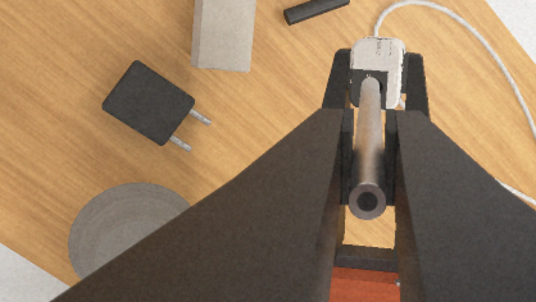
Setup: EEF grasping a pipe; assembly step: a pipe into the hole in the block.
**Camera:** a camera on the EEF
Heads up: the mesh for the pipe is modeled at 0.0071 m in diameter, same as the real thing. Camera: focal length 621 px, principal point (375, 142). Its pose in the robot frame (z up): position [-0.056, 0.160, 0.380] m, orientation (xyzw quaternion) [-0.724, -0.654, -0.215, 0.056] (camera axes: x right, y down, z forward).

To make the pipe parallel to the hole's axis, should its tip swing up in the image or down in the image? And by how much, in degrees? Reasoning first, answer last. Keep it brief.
Tip at (370, 86)
50 mm back along its center line: (369, 109)
If it were straight, that would be at (353, 103)
The difference has a component of 5.6 px down in the image
At about 3.12 px/mm, that's 5.6 / 3.12 = 1.8 mm
Its back end leans asin(1.8 / 50) = 2° that way, so its tip points up in the image
Final answer: down, 2°
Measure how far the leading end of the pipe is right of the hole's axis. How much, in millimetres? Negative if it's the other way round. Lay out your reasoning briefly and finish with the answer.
Tip at (370, 86), hole at (373, 88)
Gap along the axis ≈ 11.9 mm
Pushed straight in, it lands at (373, 83)
Its miss has a component of 0.2 px right
Scale that way ≈ 2.4 px/mm
Offset = 0.2 / 2.4 = 0.1 mm
Final answer: 0.1
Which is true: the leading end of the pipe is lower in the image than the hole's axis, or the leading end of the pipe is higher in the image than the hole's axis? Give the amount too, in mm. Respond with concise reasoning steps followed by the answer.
Tip at (370, 86), hole at (373, 88)
Gap along the axis ≈ 11.9 mm
Pushed straight in, it lands at (373, 83)
Its miss has a component of 5.5 px up in the image
Scale that way ≈ 2.4 px/mm
Offset = 5.5 / 2.4 = 2.3 mm
Final answer: higher, 2.3 mm
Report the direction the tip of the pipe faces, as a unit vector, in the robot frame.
[0.00, 0.38, -0.92]
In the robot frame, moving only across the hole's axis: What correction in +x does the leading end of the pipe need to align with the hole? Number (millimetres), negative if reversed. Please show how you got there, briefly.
Move right ≈ -0.1 mm, along [0.05, 0.88, 0.47]
Move down in the image ≈ 2.3 mm, along [1.00, -0.06, 0.01]
x: -0.1 × 0.05 + 2.3 × 1.0 = 2.3 mm
Final answer: 2.3
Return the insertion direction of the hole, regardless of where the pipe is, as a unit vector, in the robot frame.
[0.04, 0.47, -0.88]
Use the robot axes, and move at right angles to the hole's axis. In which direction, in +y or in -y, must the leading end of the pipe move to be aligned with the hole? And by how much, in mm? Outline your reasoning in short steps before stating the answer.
Move right ≈ -0.1 mm, along [0.05, 0.88, 0.47]
Move down in the image ≈ 2.3 mm, along [1.00, -0.06, 0.01]
y: -0.1 × 0.88 + 2.3 × -0.06 = -0.2 mm
Final answer: -y, 0.2 mm
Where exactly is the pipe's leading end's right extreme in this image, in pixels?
(379, 86)
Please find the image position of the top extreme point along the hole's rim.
(373, 79)
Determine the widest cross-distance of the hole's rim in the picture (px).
19 px
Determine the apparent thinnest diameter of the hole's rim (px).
18 px
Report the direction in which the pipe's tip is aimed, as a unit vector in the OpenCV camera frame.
[0.00, -0.23, 0.97]
